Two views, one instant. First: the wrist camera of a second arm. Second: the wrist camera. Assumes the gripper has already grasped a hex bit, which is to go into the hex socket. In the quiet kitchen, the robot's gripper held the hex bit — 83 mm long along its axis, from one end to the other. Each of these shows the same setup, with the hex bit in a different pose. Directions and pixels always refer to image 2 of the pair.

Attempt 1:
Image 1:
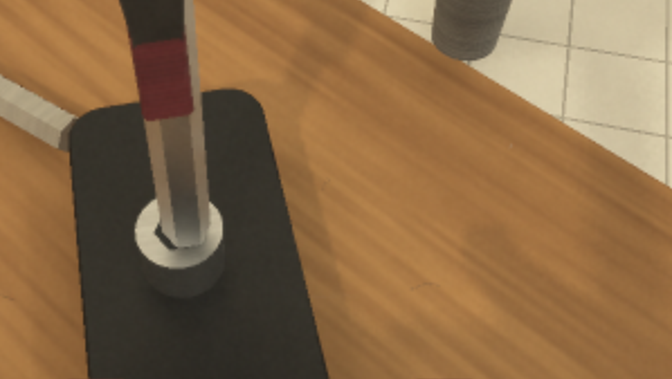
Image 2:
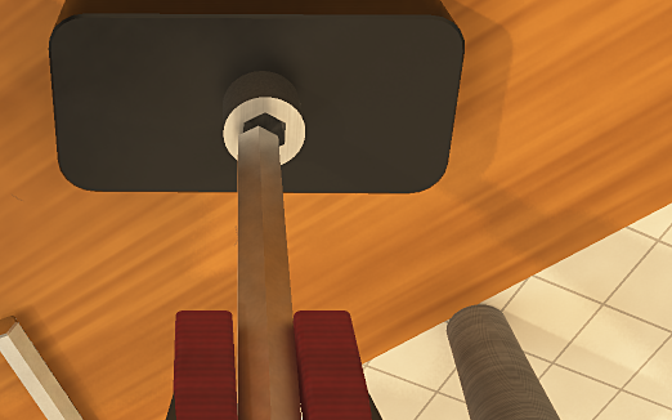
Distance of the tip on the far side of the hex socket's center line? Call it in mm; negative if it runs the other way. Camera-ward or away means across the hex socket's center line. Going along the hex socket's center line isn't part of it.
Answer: 1
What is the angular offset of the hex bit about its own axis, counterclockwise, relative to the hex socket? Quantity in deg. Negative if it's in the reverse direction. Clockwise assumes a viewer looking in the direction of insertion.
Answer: 0
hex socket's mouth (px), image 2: [264, 133]
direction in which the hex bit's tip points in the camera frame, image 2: [0.04, -0.44, 0.90]

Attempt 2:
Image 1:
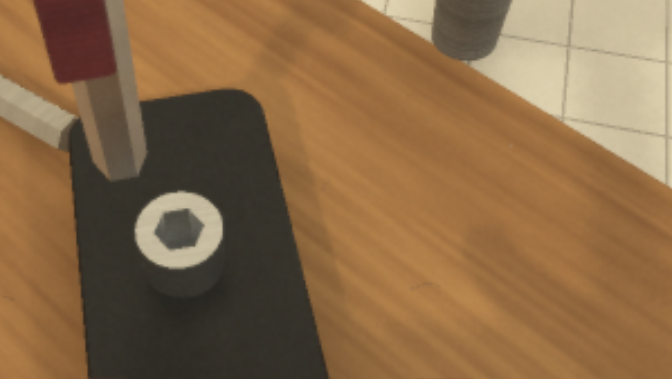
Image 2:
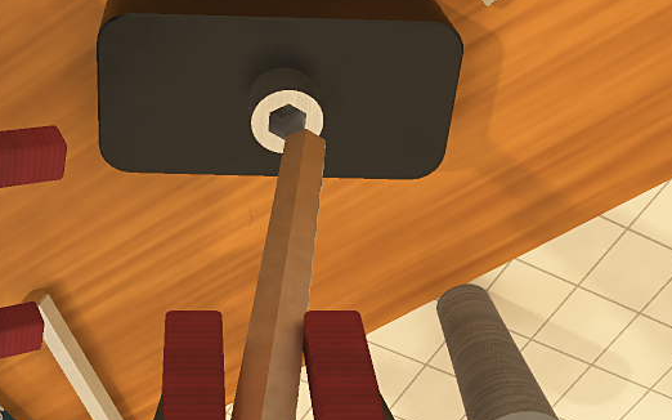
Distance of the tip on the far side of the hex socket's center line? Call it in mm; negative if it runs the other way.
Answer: -8
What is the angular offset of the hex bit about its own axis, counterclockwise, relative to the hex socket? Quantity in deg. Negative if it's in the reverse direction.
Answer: 2
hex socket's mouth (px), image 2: [287, 122]
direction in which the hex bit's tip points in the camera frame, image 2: [0.19, -0.43, 0.88]

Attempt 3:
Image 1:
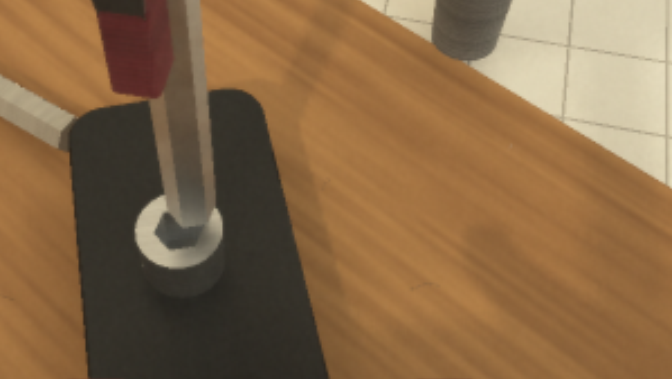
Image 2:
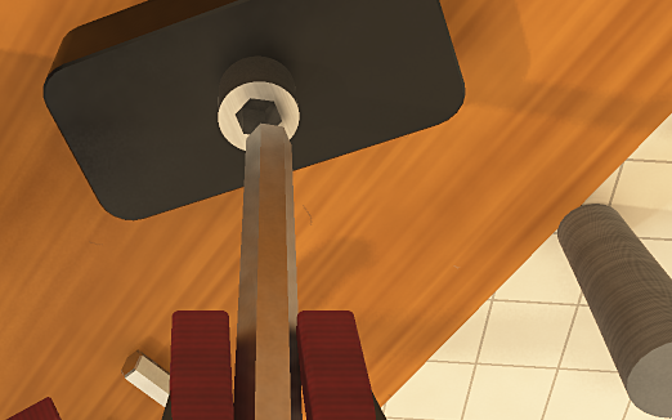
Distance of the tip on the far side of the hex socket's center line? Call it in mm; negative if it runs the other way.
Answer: 3
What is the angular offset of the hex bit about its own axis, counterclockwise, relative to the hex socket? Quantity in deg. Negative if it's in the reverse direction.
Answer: 0
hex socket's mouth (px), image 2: [258, 117]
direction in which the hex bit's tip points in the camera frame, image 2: [0.08, -0.45, 0.89]

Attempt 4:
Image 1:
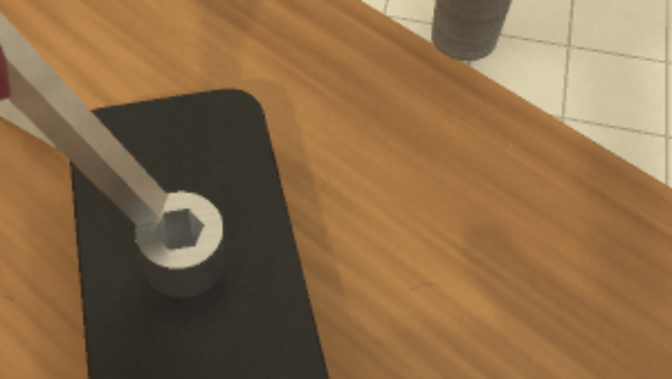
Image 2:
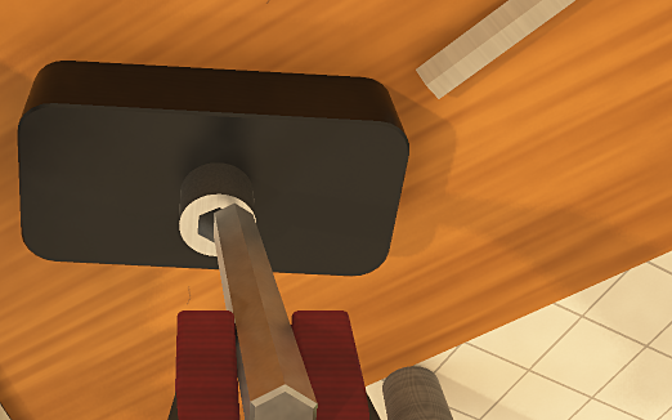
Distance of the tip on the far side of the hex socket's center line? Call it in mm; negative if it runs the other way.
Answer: -5
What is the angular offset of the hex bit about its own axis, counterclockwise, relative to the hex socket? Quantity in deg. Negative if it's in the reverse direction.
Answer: 0
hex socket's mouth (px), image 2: [217, 225]
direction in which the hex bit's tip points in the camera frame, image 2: [-0.03, -0.13, 0.99]

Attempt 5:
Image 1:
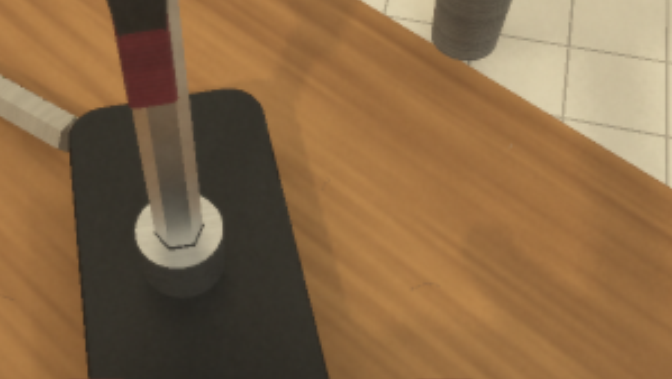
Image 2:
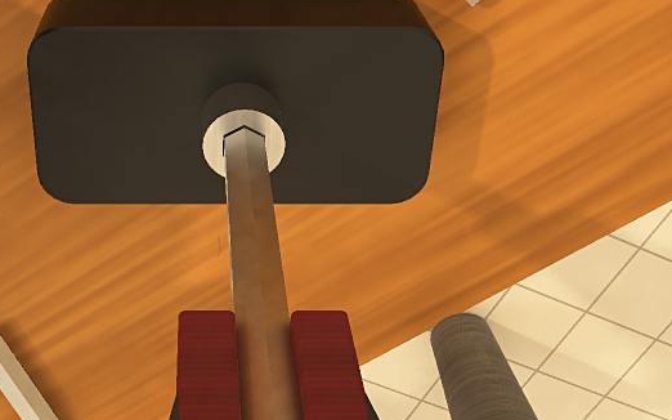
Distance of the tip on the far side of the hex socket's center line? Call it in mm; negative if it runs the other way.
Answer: 0
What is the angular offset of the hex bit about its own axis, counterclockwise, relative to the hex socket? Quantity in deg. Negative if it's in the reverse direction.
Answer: 0
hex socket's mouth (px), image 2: [243, 145]
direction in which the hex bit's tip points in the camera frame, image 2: [0.00, -0.43, 0.90]
